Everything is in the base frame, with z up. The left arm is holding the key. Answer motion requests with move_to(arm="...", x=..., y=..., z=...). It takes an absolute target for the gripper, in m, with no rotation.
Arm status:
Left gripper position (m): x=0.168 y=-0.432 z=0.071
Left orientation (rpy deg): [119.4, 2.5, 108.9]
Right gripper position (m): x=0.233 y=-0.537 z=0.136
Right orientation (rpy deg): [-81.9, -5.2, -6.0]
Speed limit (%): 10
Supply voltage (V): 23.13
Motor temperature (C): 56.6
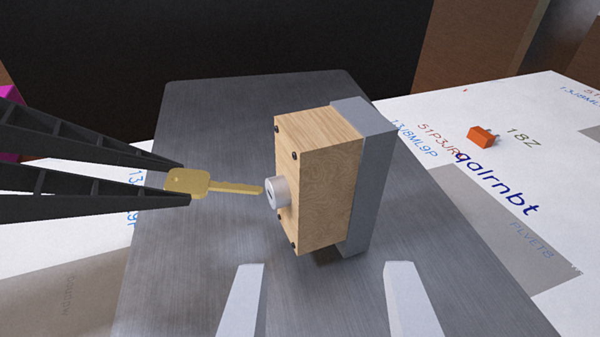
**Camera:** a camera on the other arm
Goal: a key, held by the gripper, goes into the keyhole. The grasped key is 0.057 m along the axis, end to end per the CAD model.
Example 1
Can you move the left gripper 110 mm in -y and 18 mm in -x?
move_to(arm="left", x=0.150, y=-0.542, z=0.071)
